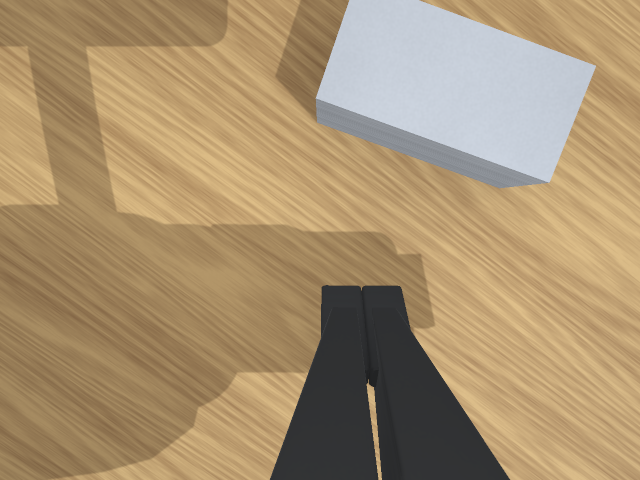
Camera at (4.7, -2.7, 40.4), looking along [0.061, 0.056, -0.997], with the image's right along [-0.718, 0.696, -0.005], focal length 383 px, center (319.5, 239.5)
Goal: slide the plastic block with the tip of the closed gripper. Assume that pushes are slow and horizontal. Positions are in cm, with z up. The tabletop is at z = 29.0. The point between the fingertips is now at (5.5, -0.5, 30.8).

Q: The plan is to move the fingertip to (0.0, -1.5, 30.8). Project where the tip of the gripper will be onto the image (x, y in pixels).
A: (493, 113)

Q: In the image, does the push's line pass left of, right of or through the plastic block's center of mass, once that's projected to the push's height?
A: Right of it

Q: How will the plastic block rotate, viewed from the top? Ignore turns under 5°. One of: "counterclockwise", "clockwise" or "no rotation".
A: counterclockwise
